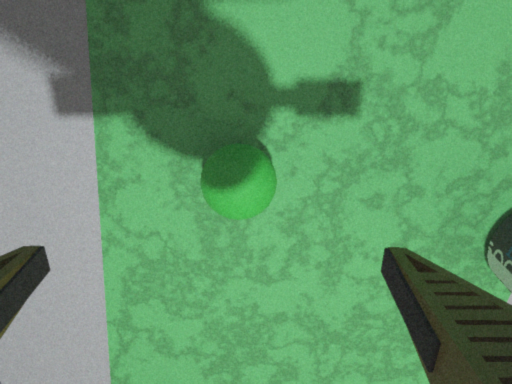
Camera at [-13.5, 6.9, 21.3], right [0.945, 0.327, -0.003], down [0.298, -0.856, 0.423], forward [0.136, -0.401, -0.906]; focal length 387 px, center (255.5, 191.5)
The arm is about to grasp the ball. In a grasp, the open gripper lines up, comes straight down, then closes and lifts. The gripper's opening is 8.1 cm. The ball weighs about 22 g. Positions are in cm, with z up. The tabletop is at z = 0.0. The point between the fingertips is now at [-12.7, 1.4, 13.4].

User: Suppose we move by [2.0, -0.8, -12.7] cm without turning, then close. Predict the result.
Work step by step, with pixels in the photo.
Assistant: Open fingertips: [195, 147] and [340, 147]
Their height above the table: 0.7 cm
Way in: clear.
The fingers overlap it by 3.0 cm from their tips.
They only catch its edge, so the first finger pushes it aside.
Answer: A finger catches its edge, and pushes it aside.
